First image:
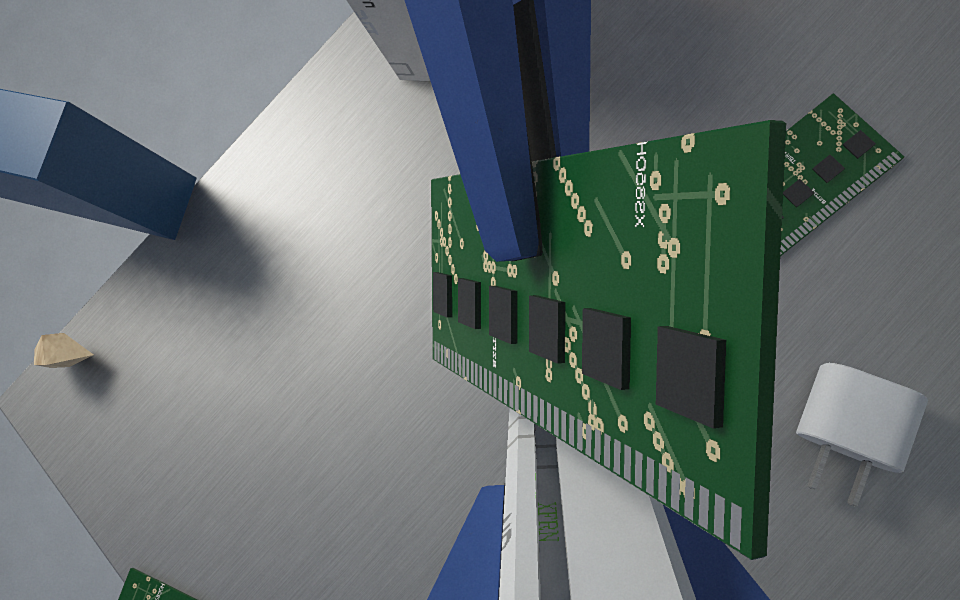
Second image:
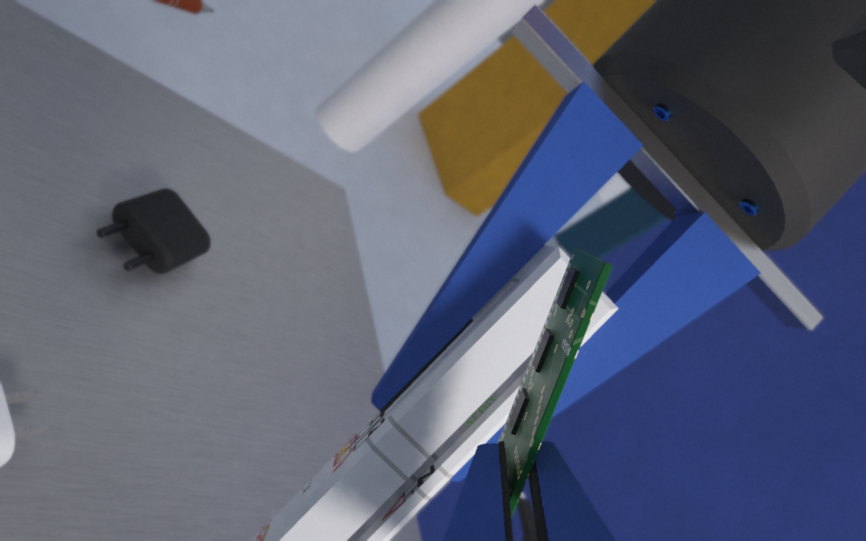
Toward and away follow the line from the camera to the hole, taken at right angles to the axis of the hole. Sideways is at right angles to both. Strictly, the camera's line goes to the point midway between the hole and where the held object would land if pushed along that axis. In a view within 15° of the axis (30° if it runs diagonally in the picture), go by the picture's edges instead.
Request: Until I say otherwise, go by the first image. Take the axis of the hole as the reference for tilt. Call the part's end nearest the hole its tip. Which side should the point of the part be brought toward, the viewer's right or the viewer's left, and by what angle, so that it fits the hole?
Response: The viewer's right, 4.6°

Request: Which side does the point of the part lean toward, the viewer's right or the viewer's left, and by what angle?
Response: The viewer's left, 4.6°

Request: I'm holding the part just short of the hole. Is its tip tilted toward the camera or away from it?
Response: Toward the camera.

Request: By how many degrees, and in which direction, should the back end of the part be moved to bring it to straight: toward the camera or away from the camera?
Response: 8.1°, toward the camera

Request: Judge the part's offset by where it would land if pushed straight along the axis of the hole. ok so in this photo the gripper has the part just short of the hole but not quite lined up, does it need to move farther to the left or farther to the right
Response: farther to the right

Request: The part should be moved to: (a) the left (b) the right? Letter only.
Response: b

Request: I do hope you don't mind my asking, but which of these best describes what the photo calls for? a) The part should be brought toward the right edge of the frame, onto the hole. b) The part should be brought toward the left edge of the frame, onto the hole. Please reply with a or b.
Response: a

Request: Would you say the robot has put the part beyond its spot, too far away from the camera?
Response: No
